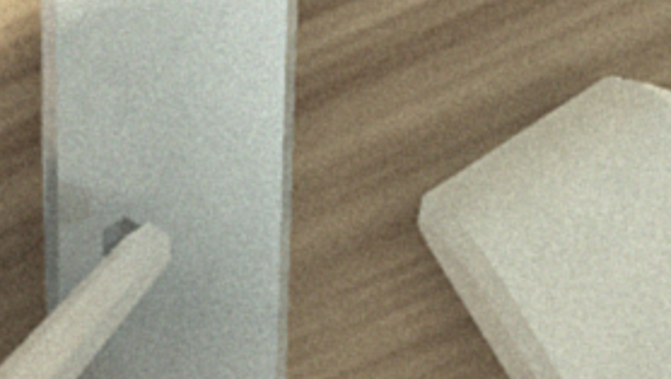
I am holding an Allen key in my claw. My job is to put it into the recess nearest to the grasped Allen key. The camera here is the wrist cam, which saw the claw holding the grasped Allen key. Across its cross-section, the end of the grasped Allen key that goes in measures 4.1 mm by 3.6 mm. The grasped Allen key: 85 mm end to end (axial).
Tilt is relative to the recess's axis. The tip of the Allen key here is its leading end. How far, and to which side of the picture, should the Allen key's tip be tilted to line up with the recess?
18° to the left
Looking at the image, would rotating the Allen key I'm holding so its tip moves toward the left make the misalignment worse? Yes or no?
No
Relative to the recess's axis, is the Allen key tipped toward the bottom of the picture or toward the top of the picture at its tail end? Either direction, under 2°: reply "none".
none
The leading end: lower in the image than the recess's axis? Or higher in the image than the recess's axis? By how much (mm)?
Higher, 2.4 mm
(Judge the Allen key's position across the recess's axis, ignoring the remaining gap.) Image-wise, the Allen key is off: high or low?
High
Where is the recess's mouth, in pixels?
(125, 242)
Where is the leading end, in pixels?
(149, 246)
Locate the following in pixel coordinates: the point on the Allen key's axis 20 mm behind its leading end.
(92, 312)
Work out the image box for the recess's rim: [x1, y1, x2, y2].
[102, 218, 147, 265]
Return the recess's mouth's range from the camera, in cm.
13.6 cm
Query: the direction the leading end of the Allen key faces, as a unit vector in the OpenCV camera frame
[0.25, -0.28, 0.93]
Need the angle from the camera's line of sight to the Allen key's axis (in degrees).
18°
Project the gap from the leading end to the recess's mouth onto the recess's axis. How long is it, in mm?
Hard to tell from nearly end-on: probably 10 to 25 mm. A side view would settle it.
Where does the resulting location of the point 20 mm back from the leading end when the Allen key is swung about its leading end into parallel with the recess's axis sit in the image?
(178, 312)
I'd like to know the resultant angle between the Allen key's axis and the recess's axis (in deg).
18°
